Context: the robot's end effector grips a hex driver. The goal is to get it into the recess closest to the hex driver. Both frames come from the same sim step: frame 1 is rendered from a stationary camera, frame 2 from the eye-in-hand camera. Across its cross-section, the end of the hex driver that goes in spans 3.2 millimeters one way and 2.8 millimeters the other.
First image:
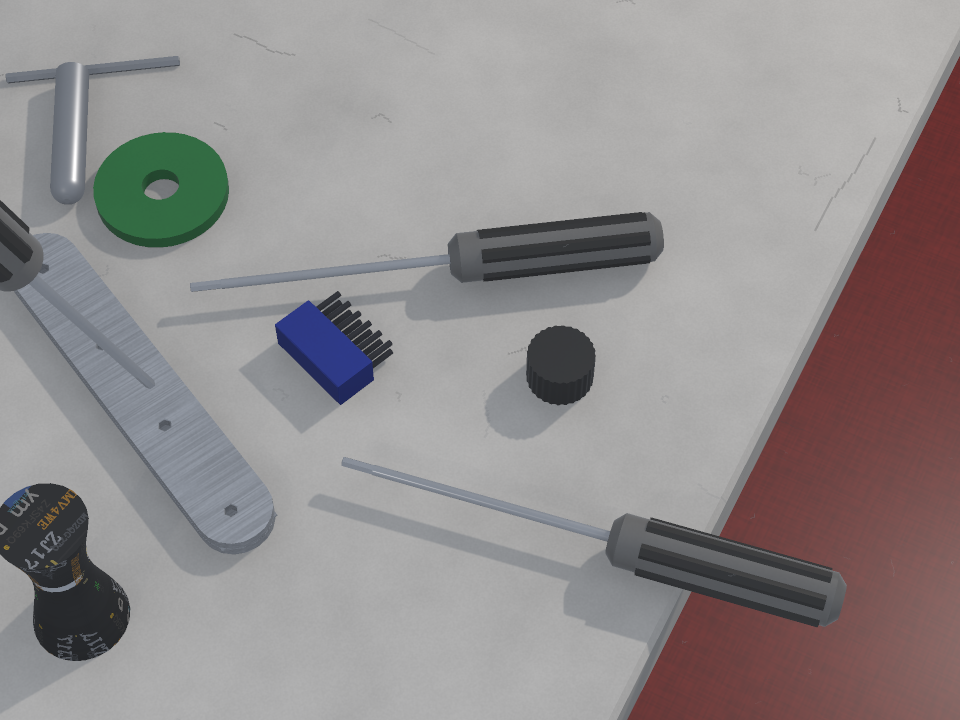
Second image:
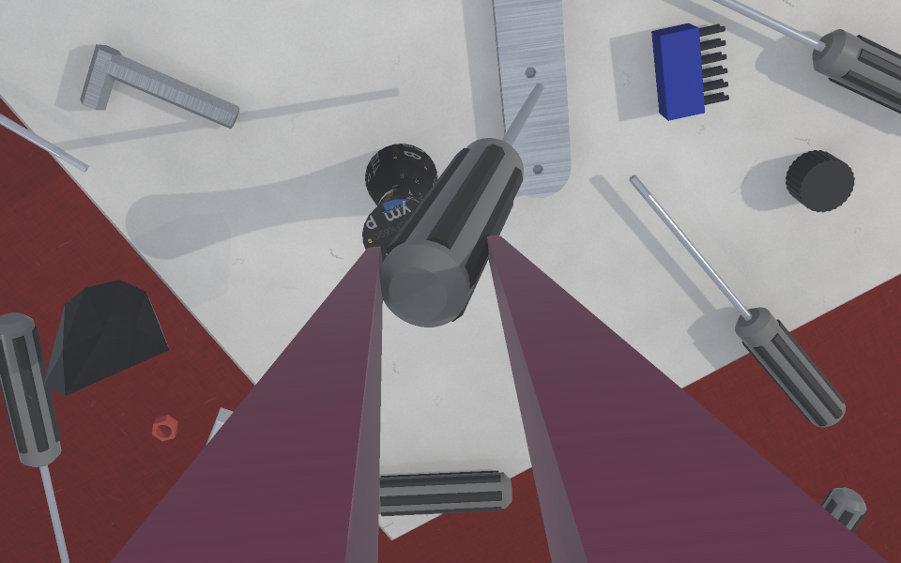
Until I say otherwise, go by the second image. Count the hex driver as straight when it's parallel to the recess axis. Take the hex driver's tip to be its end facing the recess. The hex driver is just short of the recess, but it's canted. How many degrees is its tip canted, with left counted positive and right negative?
-17°
